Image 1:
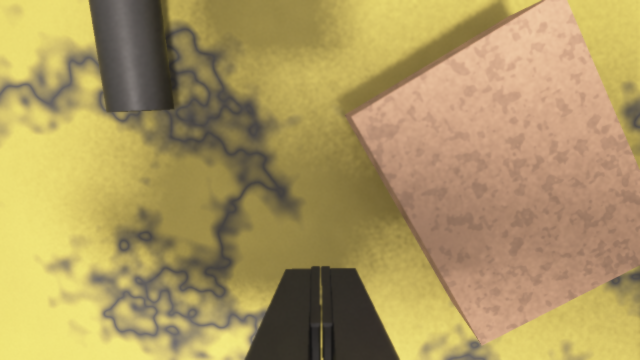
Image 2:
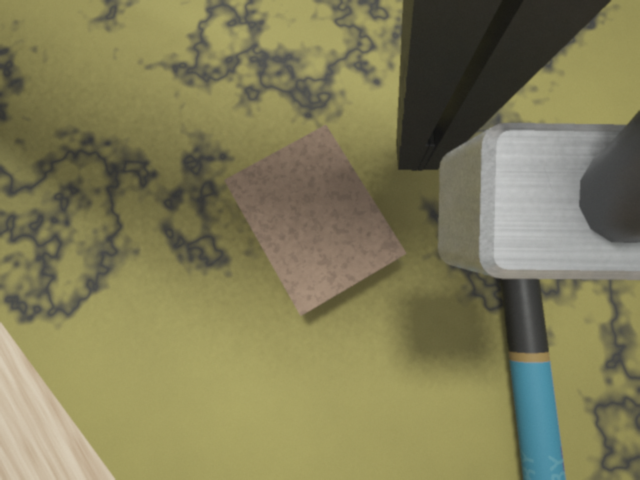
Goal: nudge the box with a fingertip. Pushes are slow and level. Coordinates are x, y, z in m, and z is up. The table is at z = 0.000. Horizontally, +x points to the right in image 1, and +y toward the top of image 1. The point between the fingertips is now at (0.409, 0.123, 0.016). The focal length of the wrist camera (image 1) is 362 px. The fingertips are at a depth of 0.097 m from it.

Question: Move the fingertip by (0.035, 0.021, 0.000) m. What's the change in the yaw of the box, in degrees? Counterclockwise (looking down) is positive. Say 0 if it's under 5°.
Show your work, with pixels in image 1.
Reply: The push goes from (320, 286) to (455, 209).
In image 1, it goes mostly right.
The center of mass is at (495, 176). Projected to the push's height, it's at (504, 179).
The push's line passes through the center of mass.
Pushing right, through the center of mass, slides it with almost no turn.
Answer: 0
